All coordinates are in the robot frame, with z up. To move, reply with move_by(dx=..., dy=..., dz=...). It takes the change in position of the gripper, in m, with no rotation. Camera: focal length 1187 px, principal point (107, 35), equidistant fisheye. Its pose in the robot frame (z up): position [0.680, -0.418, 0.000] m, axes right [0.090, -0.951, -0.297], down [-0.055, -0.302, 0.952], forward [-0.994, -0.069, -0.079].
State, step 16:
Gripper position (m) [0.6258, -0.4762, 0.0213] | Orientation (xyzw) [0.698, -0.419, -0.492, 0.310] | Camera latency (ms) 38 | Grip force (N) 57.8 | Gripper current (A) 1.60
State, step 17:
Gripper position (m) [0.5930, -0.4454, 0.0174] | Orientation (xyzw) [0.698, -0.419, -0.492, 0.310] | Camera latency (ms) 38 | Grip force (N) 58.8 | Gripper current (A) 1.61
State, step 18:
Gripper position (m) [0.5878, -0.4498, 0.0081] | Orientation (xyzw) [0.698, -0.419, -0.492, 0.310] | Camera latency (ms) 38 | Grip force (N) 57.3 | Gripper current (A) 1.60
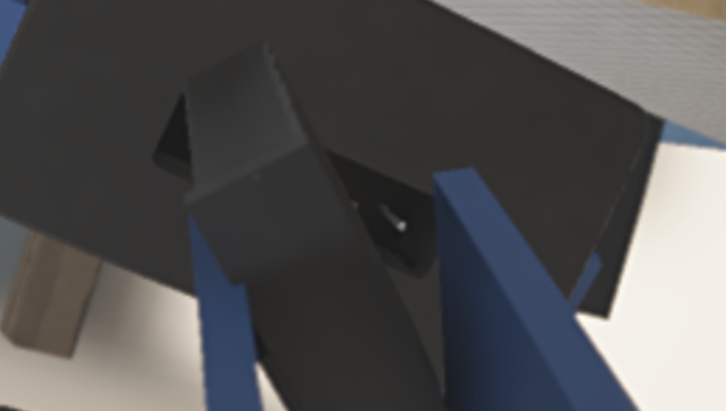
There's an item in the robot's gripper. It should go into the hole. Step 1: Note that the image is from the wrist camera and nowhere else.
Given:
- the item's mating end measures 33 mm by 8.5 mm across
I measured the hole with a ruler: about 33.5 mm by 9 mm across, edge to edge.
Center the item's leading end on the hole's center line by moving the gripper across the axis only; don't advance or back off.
move_by(dx=0.0000, dy=-0.0041, dz=0.0003)
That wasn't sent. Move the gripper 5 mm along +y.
move_by(dx=0.0000, dy=0.0050, dz=0.0000)
